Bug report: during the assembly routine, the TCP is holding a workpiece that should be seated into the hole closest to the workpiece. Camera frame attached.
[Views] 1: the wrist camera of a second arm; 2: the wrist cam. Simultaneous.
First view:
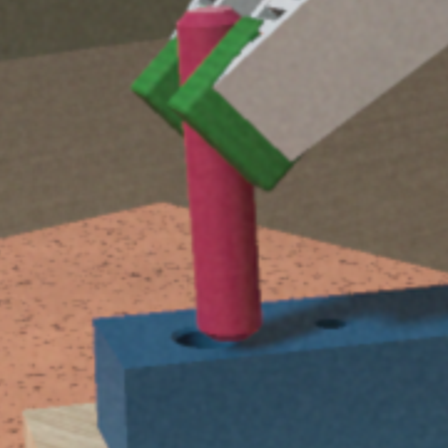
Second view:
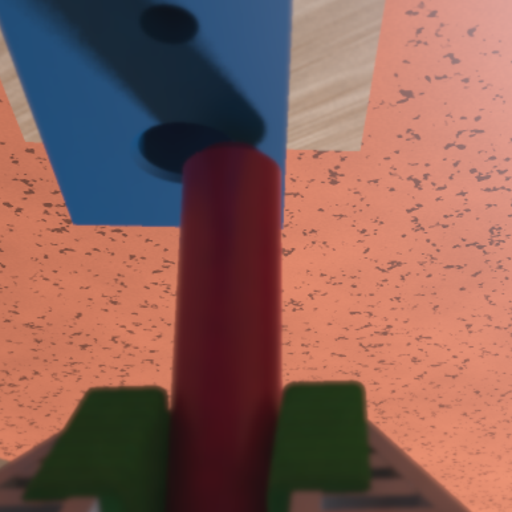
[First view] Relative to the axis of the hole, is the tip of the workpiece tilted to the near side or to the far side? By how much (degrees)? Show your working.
If it were straight, the workpiece would be seen about 71° from end-on
It's seen about 69° from end-on
Its rear end leans 71 - 69 = 2° to the near side, so its tip points to the far side
Answer: far side, 2°

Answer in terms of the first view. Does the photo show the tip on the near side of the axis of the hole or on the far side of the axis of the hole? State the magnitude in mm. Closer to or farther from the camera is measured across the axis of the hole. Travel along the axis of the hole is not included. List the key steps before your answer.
The first view: tip at (230, 334), hole at (208, 336)
The second view: tip at (232, 158), hole at (186, 154)
Let g be the gap along the axis, d the offset away from the first view's camera, and s the offset to the right in the first view
s ≈ 3.8 mm
In the first view it looks 0.3 mm out along the axis: 0.95 g + 0.33 d = 0.3
In the second view it looks 5.2 mm across the axis (right is positive): -0.99 d + 0.15 s = 5.2
Solving: g = 1.9 mm, d = -4.7 mm
Answer: near side, 4.7 mm

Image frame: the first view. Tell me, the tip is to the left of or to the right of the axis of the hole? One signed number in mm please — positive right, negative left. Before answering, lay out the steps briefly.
Tip at (230, 334), hole at (208, 336)
Gap along the axis ≈ 1.9 mm
Pushed straight in, it lands at (230, 345)
Its miss has a component of 22.5 px right
Scale that way ≈ 5.85 px/mm
Offset = 22.5 / 5.85 = 3.8 mm
Answer: 3.8

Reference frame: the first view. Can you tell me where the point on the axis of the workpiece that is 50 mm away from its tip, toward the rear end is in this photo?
(212, 44)

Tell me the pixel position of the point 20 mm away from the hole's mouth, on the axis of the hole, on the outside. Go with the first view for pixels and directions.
(205, 225)

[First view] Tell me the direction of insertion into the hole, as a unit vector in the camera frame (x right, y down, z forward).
[0.04, 0.97, 0.23]

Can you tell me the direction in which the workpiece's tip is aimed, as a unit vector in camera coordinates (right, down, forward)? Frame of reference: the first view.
[0.09, 0.96, 0.25]

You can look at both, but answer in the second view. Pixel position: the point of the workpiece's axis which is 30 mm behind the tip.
(226, 418)

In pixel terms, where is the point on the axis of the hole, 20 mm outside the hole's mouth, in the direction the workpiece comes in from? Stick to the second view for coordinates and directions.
(173, 311)

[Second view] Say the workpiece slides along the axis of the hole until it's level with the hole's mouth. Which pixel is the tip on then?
(233, 144)

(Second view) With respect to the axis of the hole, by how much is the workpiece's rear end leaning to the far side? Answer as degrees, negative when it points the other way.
3
